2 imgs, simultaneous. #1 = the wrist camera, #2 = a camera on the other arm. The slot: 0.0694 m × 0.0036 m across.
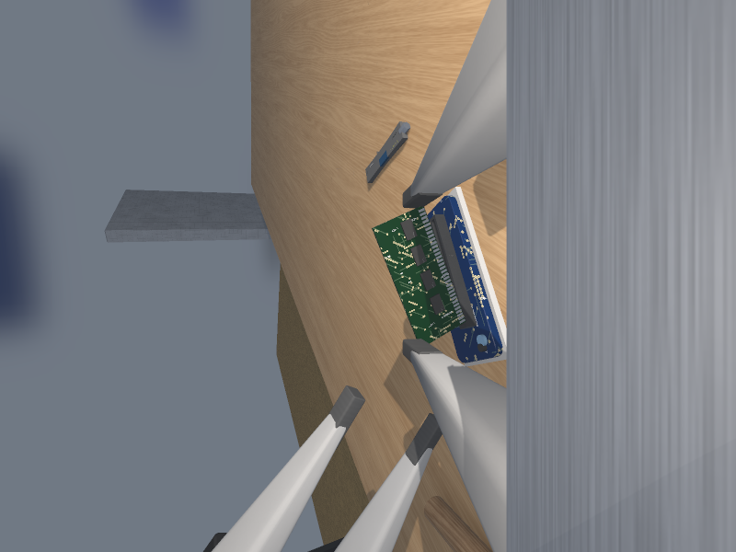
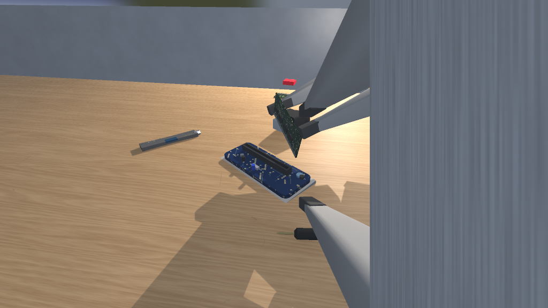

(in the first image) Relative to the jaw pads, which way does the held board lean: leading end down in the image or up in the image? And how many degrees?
25.2° up

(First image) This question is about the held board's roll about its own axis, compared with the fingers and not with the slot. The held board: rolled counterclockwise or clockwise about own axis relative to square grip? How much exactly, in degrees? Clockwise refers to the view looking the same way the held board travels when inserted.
4.0° clockwise

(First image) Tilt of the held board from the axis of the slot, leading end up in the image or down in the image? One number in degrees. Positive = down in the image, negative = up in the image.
-20.0

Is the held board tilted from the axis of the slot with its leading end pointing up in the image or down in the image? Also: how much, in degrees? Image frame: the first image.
20.0° up

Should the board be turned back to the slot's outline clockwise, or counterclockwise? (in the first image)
counterclockwise

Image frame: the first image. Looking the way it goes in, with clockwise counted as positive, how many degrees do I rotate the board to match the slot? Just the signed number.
-24.0

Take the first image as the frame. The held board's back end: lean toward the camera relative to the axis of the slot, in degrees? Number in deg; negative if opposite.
-1.6

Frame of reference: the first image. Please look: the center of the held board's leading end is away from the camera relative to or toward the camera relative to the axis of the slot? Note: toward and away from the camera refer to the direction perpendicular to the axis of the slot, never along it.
Toward
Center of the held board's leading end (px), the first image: [444, 265]
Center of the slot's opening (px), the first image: [446, 269]
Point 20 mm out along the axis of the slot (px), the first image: [418, 272]
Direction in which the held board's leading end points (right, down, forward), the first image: [0.86, -0.42, 0.29]
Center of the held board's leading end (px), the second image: [284, 134]
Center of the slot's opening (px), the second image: [264, 155]
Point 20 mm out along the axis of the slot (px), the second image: [263, 139]
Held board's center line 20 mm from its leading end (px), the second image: [286, 121]
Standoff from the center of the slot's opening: 17.6 mm
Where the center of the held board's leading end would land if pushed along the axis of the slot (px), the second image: [284, 147]
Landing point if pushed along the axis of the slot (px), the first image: [472, 262]
